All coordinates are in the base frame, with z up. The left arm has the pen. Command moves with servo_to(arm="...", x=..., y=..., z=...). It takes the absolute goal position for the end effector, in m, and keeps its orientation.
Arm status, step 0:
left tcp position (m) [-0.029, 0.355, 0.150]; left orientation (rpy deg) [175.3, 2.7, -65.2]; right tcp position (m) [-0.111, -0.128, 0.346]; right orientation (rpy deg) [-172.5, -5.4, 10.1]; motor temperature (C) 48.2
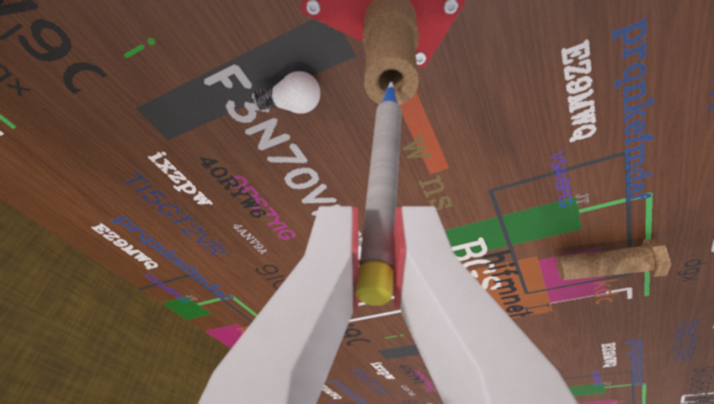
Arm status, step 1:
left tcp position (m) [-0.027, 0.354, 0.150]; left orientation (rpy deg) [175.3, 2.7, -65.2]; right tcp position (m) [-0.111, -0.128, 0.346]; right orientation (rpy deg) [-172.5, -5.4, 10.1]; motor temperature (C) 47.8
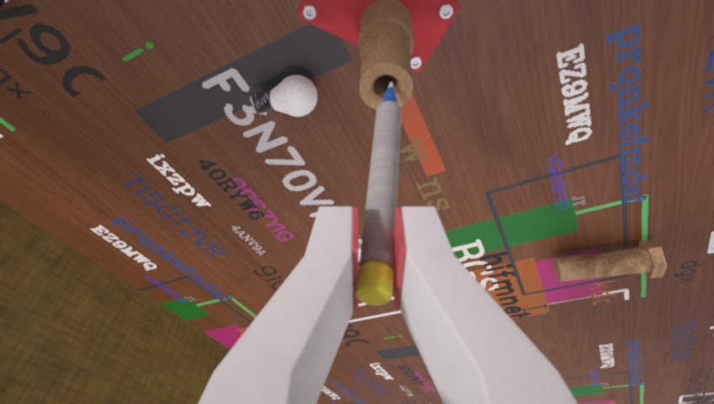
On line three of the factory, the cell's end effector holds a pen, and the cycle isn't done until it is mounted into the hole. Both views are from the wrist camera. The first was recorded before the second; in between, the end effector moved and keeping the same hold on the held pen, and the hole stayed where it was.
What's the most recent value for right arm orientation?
[-172.5, -5.4, 10.1]

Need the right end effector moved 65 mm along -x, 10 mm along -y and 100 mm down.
servo_to(arm="right", x=-0.176, y=-0.138, z=0.246)
